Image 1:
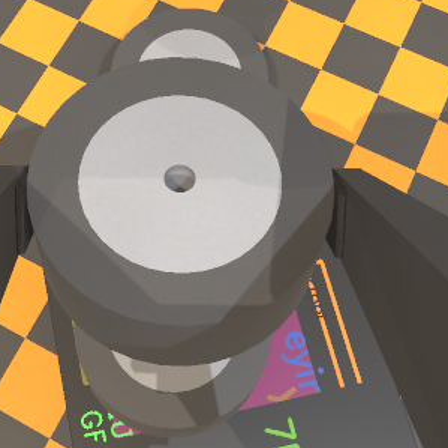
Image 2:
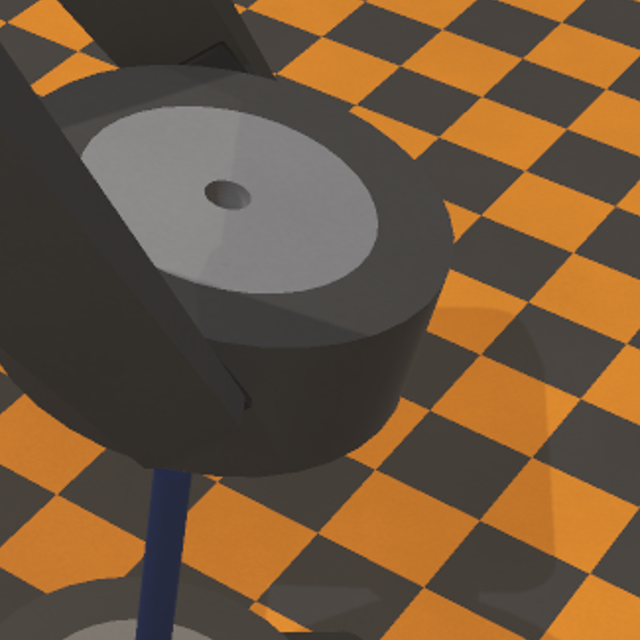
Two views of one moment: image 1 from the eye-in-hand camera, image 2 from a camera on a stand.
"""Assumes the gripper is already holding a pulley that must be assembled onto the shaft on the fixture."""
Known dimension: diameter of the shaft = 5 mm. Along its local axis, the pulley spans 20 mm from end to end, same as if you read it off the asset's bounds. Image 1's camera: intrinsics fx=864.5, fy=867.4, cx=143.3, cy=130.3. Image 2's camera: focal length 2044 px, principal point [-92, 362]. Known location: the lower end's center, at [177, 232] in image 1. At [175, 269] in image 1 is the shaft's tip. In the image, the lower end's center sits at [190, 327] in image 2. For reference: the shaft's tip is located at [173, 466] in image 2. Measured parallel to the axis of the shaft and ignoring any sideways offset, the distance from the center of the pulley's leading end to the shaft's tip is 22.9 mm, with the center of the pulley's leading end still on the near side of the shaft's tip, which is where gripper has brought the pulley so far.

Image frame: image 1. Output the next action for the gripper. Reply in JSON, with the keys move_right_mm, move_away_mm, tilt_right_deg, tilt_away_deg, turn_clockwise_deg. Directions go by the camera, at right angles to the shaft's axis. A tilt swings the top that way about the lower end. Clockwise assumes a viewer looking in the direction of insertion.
{"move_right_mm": 0.0, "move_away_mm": -0.2, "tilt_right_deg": 0, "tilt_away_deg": -7, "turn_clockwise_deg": 0}
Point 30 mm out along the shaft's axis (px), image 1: [177, 219]
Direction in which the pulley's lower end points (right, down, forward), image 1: [0.01, 0.55, 0.84]
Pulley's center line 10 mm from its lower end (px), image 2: [208, 262]
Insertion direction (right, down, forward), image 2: [0.00, 0.76, 0.65]
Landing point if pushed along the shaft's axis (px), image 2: [174, 467]
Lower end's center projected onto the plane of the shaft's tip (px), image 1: [175, 268]
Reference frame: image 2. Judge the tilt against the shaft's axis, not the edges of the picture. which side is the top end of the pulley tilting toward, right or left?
right
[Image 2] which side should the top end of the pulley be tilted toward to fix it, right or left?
left
